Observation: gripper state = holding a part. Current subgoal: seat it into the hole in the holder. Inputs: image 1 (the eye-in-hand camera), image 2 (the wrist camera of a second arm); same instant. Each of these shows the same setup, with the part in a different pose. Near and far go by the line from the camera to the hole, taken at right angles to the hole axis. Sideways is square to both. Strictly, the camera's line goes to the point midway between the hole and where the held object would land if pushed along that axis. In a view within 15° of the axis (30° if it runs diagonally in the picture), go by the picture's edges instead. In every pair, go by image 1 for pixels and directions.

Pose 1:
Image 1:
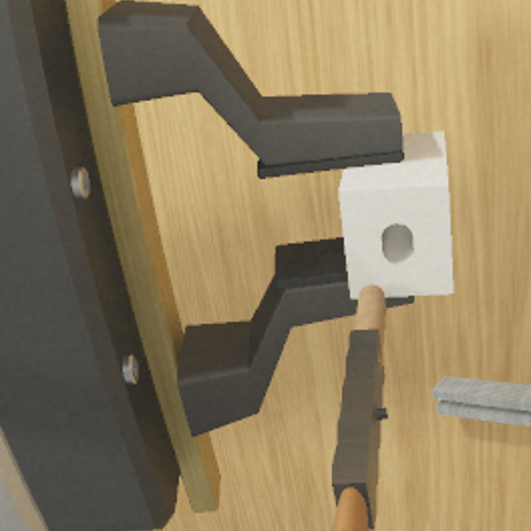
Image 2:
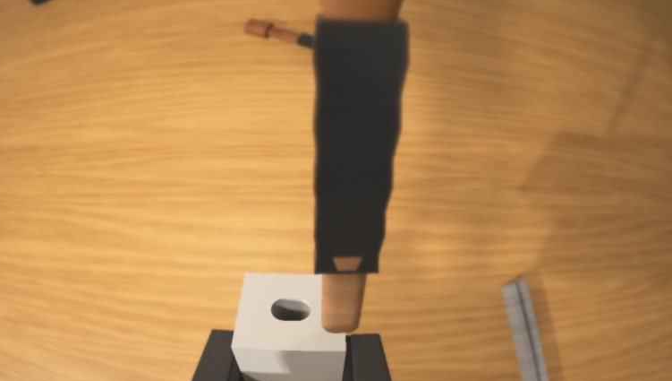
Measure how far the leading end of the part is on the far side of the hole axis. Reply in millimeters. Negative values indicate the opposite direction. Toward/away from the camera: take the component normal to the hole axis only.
+9.1
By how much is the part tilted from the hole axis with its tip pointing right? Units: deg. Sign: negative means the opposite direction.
0
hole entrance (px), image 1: (397, 244)
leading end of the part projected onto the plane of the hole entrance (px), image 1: (373, 292)
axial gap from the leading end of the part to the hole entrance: 2.6 mm

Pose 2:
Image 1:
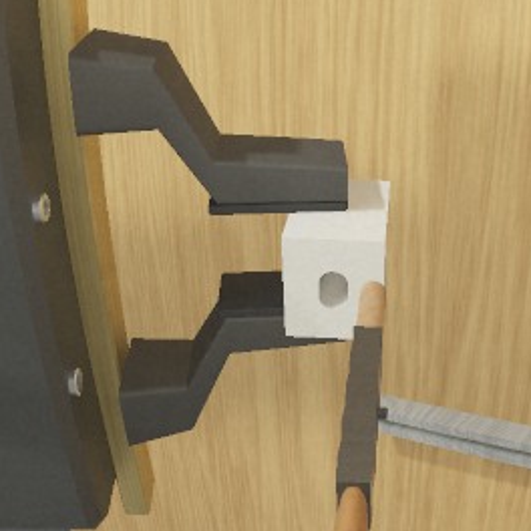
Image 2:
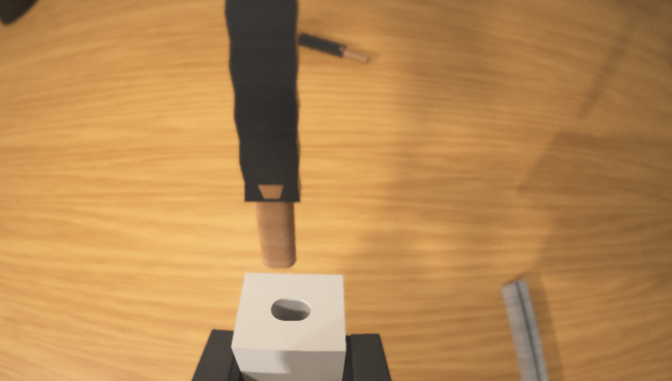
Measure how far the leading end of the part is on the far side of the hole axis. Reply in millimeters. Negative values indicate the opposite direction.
-3.1
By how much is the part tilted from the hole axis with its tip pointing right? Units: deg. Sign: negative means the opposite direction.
0
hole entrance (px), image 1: (333, 290)
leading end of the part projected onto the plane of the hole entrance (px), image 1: (374, 280)
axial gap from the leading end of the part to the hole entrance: 5.4 mm

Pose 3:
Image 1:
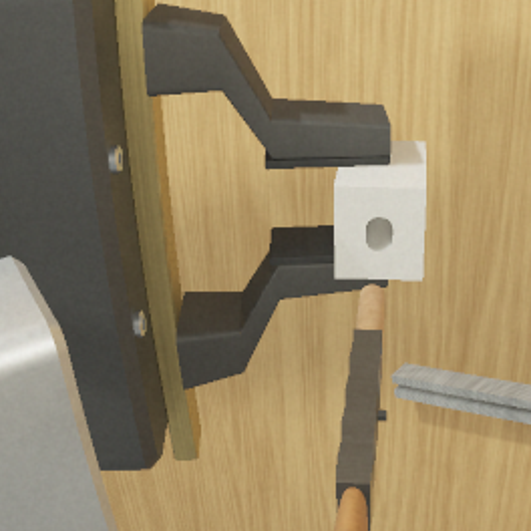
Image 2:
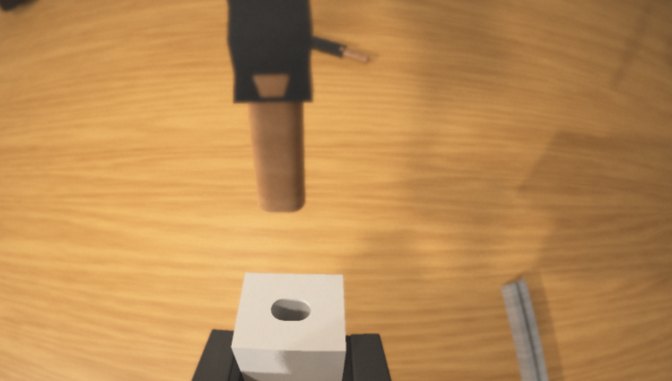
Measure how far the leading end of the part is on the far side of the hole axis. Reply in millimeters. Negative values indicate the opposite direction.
0.0
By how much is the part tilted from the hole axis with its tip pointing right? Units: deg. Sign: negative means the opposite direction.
0
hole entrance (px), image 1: (379, 234)
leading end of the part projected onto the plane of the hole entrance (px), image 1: (379, 234)
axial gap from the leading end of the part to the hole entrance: 23.9 mm

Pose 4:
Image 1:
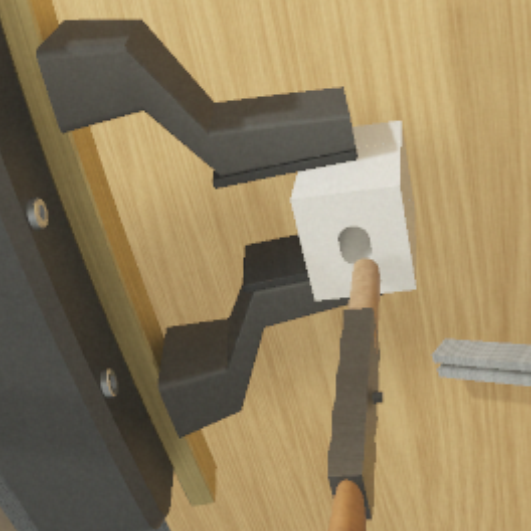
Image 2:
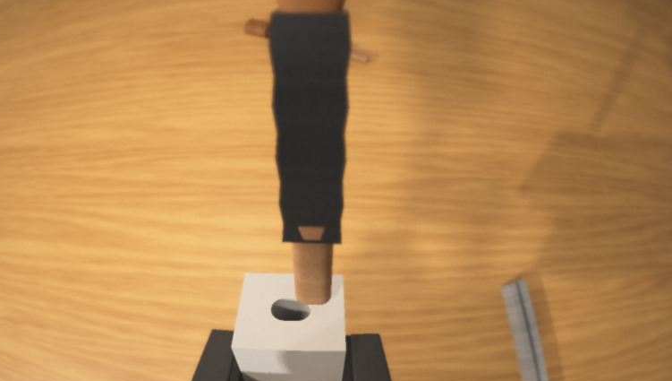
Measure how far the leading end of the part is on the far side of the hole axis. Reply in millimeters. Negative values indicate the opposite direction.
+3.5
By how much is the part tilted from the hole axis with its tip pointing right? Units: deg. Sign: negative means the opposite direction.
0
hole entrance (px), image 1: (355, 245)
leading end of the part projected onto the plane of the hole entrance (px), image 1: (367, 266)
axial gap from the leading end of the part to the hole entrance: 2.4 mm

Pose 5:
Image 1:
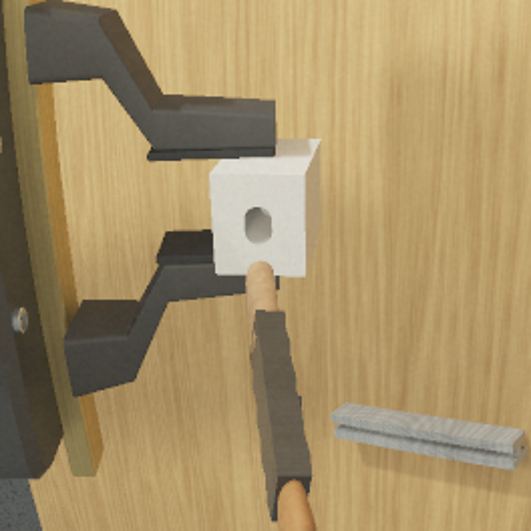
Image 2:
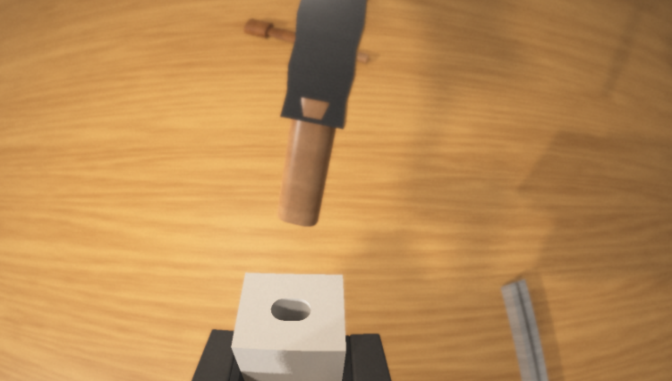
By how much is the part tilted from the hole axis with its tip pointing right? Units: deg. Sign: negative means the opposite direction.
-16
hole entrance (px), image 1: (258, 225)
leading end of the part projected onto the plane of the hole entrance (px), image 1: (277, 235)
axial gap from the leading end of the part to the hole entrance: 18.3 mm
